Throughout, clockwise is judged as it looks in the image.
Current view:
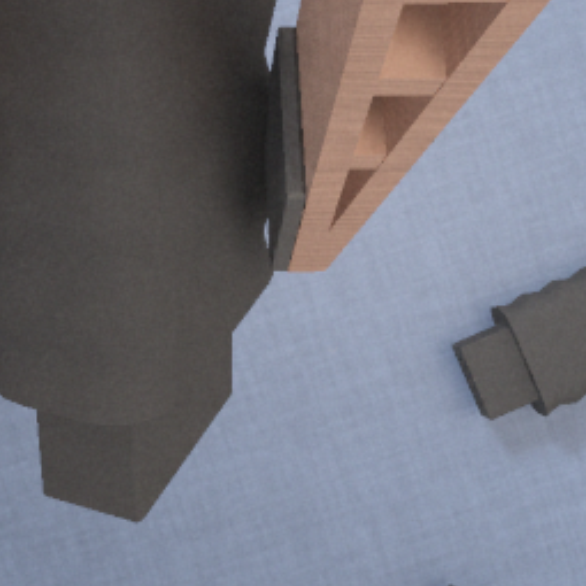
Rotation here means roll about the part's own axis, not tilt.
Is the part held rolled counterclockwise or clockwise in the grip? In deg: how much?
Clockwise, 26 degrees
